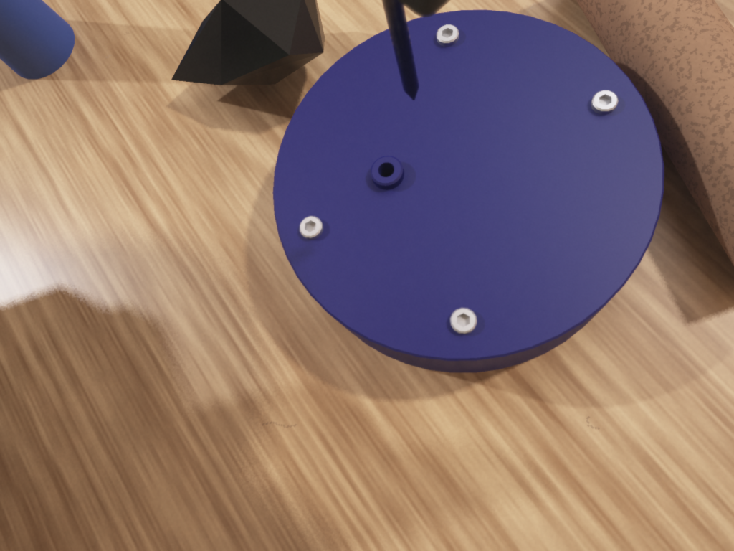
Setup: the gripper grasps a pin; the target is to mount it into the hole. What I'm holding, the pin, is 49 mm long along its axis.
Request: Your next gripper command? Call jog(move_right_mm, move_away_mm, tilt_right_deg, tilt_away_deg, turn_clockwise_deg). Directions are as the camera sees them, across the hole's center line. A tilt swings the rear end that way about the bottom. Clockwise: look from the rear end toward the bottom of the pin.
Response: jog(-7.8, 7.8, 1, 3, 0)
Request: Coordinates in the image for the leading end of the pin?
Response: (413, 99)
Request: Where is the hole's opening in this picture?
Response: (386, 169)
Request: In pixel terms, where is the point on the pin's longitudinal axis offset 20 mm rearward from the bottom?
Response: (393, 7)
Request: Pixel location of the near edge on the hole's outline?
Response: (388, 176)
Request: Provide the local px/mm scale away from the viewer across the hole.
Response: 4.1
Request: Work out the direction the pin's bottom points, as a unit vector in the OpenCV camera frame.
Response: [0.20, 0.22, 0.95]
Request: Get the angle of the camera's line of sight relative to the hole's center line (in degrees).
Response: 29 deg
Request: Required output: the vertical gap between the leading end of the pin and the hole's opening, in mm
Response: 32.8 mm
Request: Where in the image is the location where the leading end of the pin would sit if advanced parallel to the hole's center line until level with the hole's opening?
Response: (430, 191)
